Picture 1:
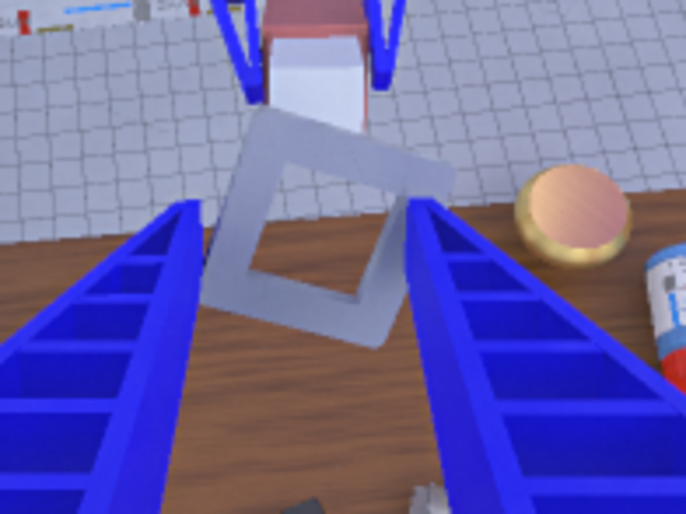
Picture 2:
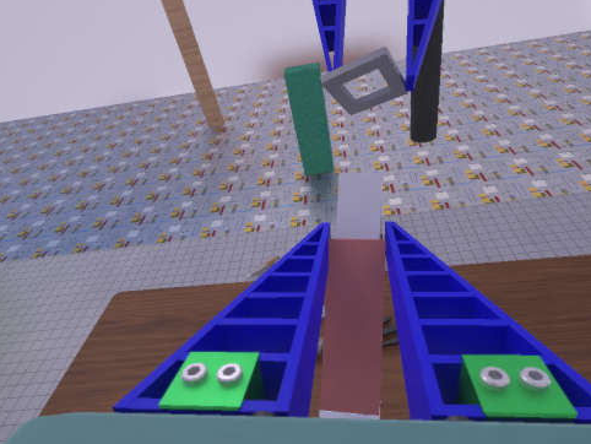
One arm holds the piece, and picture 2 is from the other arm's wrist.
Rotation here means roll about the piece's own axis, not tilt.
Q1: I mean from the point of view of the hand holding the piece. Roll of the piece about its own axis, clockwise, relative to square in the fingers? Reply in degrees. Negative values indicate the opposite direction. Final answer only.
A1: +20

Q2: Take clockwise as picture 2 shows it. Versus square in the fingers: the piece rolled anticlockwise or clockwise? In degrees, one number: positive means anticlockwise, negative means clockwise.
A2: +20

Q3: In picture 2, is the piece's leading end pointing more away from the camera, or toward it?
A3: toward
